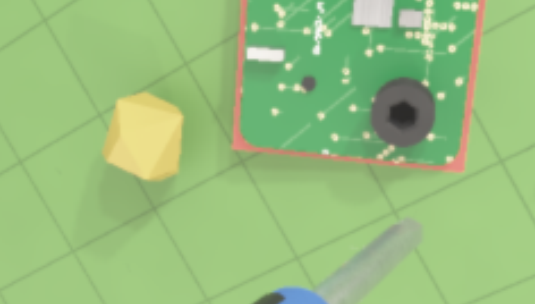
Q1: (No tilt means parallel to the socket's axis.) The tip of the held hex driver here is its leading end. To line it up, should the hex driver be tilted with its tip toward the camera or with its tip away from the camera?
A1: Tilt it 5° with its tip toward the camera.
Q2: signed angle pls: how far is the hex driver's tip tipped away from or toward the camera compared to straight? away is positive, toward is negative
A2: +5°
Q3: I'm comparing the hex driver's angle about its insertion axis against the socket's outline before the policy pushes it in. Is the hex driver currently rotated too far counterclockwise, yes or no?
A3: Yes.
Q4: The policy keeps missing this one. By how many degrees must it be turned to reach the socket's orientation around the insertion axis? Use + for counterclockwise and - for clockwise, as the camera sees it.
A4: -9°
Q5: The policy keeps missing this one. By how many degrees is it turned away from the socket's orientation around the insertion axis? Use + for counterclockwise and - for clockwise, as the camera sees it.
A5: 9°
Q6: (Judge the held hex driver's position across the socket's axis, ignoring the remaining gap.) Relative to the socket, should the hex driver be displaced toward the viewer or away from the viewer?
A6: Toward the viewer
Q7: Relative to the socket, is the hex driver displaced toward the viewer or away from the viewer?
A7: Away from the viewer
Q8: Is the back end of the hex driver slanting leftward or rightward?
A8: It slants leftward.
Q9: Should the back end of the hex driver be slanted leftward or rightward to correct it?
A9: It should be slanted rightward.
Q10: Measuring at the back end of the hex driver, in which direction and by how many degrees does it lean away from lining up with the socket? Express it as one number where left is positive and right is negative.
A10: +12°
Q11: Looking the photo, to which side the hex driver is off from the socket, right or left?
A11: Right
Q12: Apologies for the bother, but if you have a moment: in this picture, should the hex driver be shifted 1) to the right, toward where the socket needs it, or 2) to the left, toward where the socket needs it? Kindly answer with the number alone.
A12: 2
